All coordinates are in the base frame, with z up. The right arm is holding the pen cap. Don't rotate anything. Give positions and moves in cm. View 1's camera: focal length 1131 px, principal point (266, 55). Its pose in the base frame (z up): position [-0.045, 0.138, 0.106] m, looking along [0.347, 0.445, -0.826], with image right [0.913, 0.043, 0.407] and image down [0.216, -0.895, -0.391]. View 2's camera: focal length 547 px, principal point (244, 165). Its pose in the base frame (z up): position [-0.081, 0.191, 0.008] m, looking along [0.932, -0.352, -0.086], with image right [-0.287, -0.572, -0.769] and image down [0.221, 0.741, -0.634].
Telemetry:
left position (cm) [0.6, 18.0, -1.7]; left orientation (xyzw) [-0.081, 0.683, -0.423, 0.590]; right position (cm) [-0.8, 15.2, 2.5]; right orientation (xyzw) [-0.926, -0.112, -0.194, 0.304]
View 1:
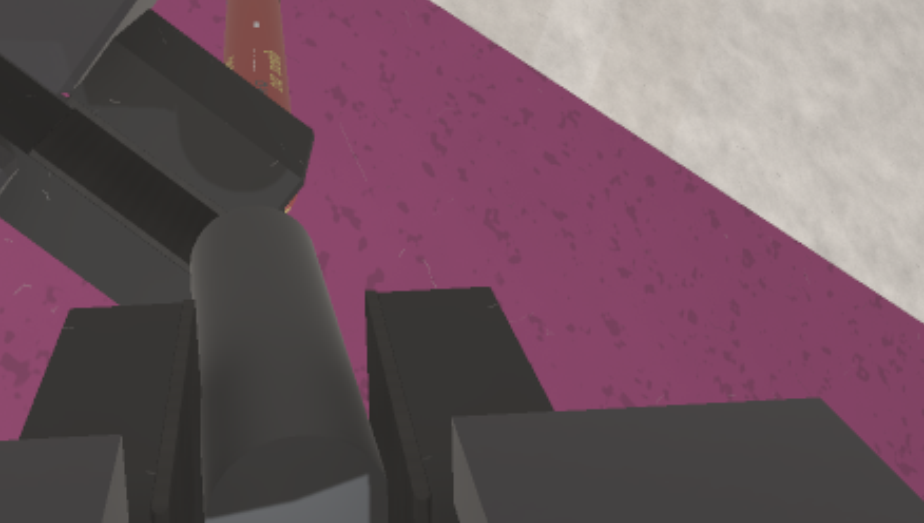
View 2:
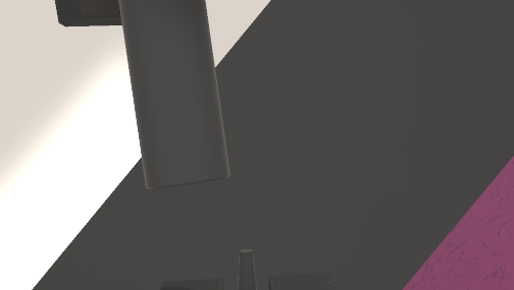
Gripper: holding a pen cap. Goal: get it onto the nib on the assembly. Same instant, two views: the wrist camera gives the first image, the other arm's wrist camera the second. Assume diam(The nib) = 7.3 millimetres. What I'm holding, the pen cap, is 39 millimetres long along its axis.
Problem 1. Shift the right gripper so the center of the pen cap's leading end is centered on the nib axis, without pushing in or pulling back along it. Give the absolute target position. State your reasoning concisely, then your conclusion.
Now at [-0.8, 15.2, 2.5]
Move by [0.4, -0.7, -0.6]
x: -0.8 + 0.4 = -0.4
y: 15.2 - 0.7 = 14.5
z: 2.5 - 0.6 = 1.9
So: [-0.4, 14.5, 1.9]
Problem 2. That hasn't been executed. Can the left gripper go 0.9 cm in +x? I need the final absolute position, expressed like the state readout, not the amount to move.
[1.5, 18.0, -1.7]
